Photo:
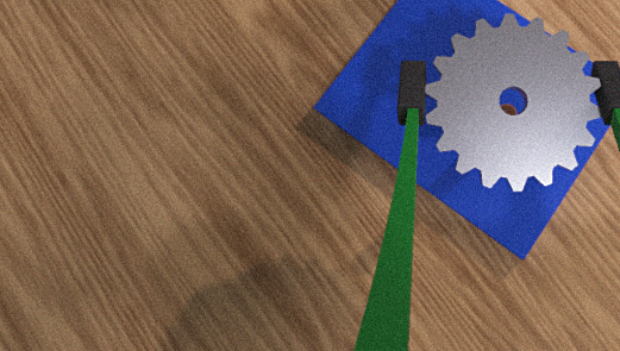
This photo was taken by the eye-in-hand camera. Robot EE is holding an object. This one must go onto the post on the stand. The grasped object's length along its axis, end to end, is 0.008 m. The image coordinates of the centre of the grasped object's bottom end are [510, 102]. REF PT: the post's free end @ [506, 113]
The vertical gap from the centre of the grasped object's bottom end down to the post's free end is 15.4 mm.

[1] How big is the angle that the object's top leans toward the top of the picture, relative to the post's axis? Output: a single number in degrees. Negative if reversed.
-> -9
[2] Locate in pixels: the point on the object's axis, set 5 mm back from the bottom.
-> [512, 101]
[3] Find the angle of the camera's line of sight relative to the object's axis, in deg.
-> 8
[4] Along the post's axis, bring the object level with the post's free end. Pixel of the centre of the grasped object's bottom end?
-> [504, 113]
